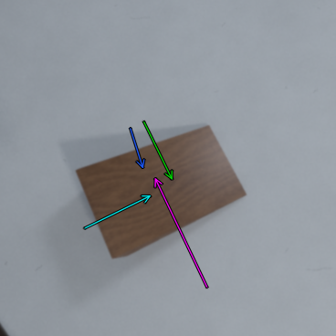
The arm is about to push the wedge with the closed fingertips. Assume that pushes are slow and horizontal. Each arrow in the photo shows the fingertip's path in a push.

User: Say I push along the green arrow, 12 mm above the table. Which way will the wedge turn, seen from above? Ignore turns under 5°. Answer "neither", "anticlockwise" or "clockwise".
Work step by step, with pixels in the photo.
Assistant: The push goes from (143, 121) to (171, 178).
In the photo, it goes mostly down.
The center of mass is at (151, 193).
The push's line passes right of the center of mass.
Pushing down, right of the center of mass, turns it clockwise.
Answer: clockwise
